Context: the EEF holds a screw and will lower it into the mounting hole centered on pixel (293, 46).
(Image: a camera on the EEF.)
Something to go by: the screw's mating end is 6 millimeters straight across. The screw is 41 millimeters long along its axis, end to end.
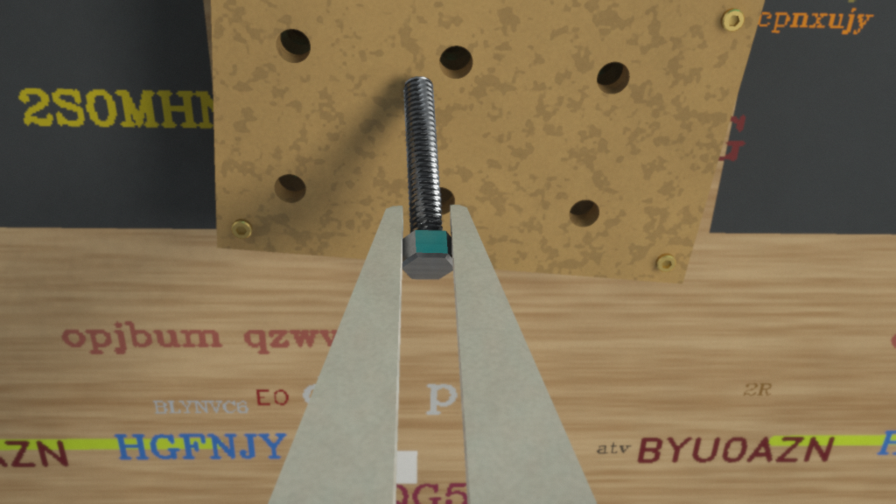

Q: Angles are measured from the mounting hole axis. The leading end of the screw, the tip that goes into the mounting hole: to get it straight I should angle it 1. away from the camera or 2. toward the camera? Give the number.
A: 1

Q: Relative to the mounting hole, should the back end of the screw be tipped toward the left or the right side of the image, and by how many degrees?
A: Toward the left side, 9 degrees

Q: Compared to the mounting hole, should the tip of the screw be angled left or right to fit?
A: Right.

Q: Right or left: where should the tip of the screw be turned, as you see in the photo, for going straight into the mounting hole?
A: right

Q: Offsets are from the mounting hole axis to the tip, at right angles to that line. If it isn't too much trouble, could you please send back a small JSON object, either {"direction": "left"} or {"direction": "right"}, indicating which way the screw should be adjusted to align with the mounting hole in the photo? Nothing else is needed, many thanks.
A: {"direction": "left"}

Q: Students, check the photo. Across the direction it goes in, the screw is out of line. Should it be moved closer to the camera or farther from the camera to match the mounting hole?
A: Closer

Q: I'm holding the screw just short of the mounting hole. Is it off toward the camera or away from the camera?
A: It's off away from the camera.
